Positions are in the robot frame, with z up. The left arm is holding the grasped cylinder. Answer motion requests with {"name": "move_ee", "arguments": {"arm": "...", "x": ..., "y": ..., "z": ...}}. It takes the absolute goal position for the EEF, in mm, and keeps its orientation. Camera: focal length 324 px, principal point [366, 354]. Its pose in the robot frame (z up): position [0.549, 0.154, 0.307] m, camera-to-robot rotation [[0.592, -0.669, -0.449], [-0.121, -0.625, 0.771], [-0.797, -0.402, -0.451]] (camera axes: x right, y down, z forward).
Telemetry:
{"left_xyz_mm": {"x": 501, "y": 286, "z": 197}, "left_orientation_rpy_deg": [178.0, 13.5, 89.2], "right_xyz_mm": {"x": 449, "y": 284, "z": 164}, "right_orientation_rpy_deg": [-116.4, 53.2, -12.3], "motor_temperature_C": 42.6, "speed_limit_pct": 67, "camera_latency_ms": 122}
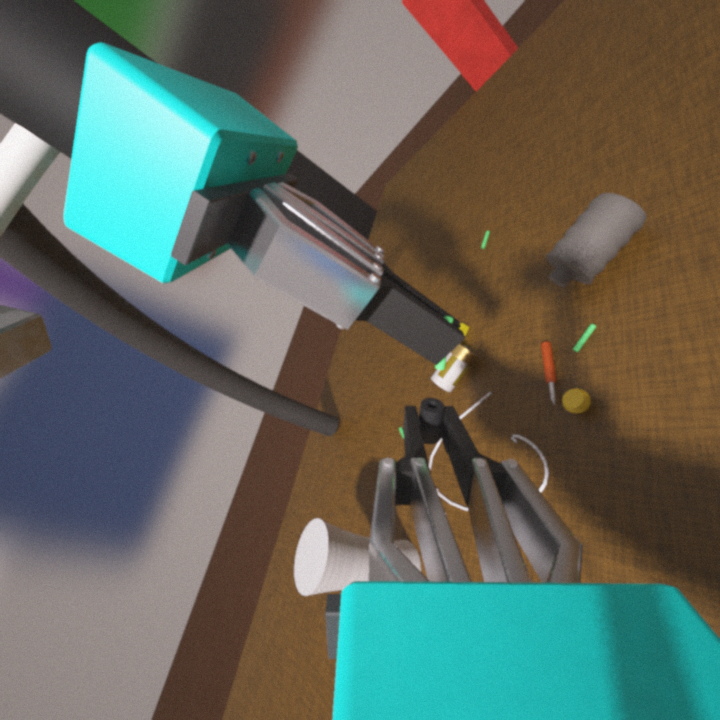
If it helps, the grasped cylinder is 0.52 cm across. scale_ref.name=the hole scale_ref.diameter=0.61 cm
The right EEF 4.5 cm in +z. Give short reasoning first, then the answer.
Now at {"x": 449, "y": 284, "z": 164}
Move by {"x": 0, "y": 0, "z": 45}
x: 449 + 0 = 449
y: 284 + 0 = 284
z: 164 + 45 = 209
Answer: {"name": "move_ee", "arguments": {"arm": "right", "x": 449, "y": 284, "z": 209}}
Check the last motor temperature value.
42.6 C
